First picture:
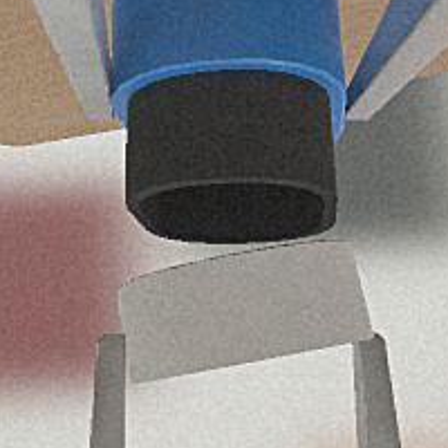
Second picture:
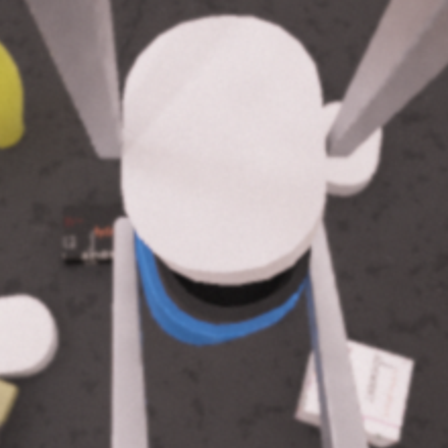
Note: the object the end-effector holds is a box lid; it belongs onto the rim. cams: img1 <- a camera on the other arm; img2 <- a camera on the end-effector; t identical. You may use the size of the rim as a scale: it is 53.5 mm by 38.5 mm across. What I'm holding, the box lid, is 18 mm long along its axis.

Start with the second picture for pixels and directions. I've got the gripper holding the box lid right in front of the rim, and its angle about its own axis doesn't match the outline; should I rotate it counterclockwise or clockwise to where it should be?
Rotate it 14° counterclockwise.
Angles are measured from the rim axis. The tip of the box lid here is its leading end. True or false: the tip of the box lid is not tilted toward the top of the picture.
True
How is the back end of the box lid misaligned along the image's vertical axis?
Tilted up
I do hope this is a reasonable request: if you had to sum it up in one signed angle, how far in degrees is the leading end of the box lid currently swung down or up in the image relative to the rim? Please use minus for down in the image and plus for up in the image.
-2°
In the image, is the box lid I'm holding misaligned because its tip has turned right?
Yes
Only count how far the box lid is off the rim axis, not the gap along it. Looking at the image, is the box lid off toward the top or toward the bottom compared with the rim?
It's off toward the top of the image.
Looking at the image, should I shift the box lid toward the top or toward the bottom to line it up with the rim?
Shift it toward the bottom of the image.
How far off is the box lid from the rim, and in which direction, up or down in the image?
11 mm up
